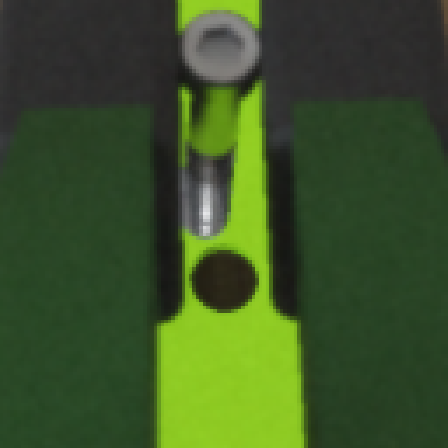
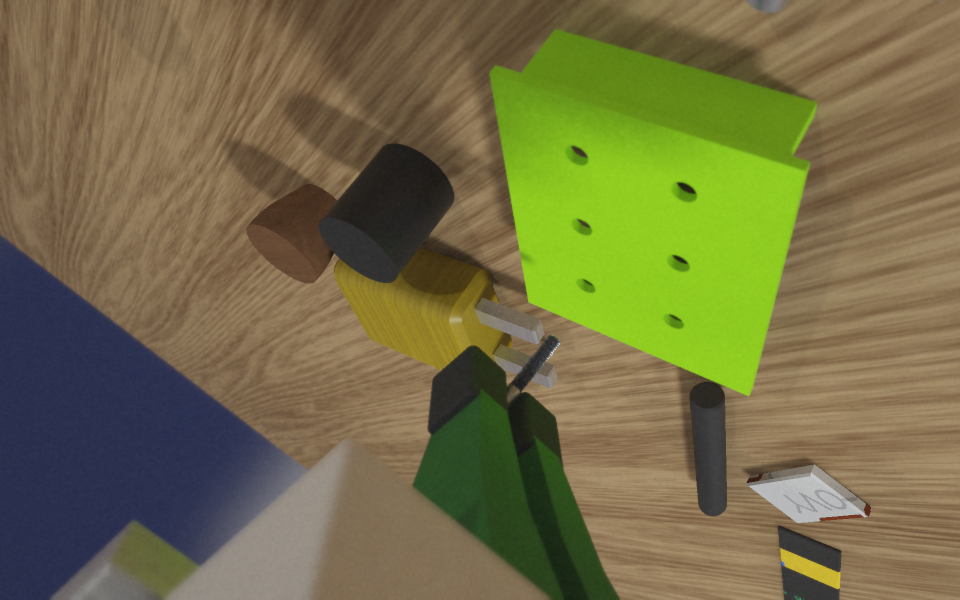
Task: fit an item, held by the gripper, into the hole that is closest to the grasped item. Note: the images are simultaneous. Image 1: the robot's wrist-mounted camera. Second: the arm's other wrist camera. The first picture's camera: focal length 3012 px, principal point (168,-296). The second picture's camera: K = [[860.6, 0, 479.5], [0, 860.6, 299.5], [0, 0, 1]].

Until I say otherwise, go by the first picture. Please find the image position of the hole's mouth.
(224,277)
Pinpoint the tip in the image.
(205,217)
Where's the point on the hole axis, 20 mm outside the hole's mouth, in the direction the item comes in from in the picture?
(222,208)
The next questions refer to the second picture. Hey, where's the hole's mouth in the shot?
(585,285)
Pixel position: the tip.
(555,338)
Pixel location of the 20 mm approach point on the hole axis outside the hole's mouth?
(537,361)
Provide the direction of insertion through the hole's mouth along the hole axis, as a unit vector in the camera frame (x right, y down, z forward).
[0.52, -0.75, 0.42]
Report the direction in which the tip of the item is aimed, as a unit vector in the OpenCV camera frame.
[0.62, -0.72, 0.30]
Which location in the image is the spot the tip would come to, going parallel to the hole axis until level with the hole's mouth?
(586,290)
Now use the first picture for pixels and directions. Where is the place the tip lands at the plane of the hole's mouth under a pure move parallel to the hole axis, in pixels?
(207,262)
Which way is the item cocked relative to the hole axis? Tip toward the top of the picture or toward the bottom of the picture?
Down
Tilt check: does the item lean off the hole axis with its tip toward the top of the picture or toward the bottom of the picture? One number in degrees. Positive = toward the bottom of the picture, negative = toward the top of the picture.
+8.7
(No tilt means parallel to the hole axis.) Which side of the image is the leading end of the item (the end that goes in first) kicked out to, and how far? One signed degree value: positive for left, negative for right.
2.7°
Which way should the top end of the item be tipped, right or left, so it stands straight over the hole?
It should be tipped left.
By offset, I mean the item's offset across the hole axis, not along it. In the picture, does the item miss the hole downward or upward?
It misses upward in the picture.
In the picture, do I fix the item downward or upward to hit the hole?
Fix it downward in the picture.
